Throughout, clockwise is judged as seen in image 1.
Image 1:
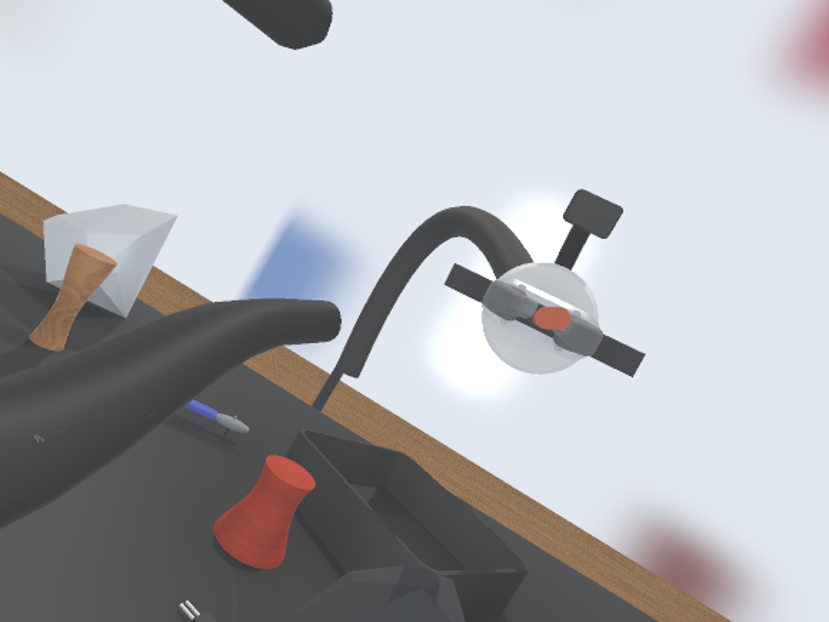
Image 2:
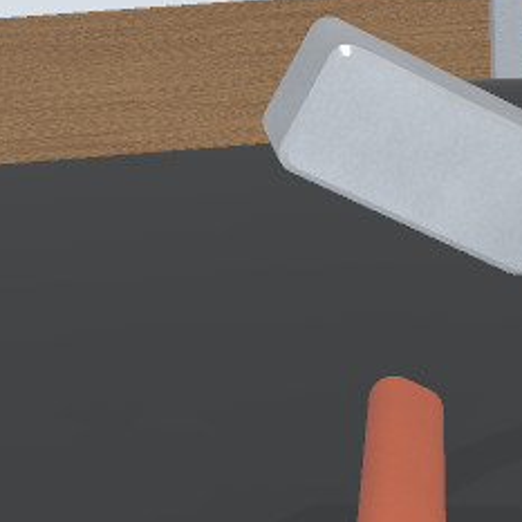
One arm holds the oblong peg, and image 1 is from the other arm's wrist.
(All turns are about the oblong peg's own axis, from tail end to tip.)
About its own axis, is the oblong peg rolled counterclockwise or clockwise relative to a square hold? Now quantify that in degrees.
Counterclockwise, 23 degrees
